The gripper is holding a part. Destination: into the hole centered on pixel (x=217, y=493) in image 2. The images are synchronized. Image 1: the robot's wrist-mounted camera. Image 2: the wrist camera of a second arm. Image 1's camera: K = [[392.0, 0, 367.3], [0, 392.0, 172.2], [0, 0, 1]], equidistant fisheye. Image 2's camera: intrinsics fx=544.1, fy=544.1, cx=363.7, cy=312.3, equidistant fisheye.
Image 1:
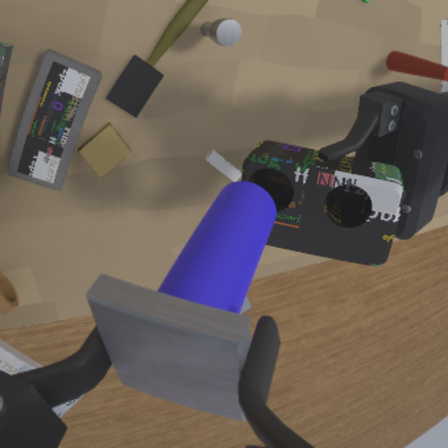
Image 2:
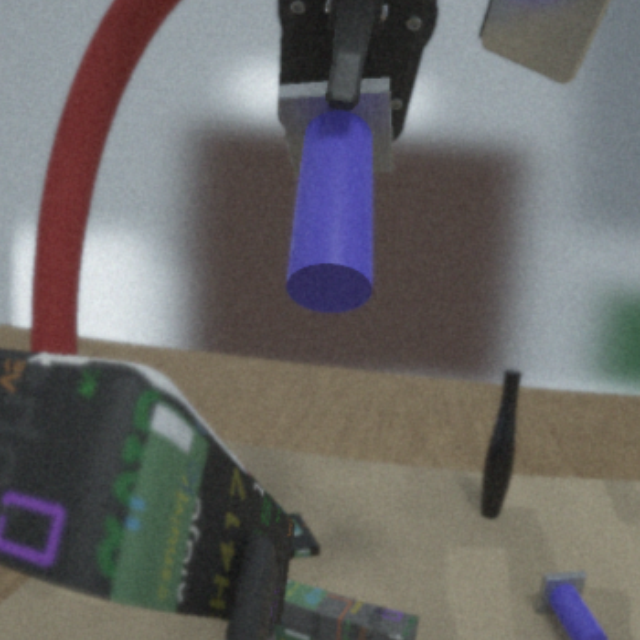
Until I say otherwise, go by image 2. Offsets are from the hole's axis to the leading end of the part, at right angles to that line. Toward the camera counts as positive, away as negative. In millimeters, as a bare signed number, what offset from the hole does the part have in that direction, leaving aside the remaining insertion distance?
7
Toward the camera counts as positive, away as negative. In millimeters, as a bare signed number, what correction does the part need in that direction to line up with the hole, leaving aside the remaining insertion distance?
-7
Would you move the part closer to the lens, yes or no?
No
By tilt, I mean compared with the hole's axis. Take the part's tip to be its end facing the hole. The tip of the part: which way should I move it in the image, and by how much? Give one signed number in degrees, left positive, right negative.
5.4°
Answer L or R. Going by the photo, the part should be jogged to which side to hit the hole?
L
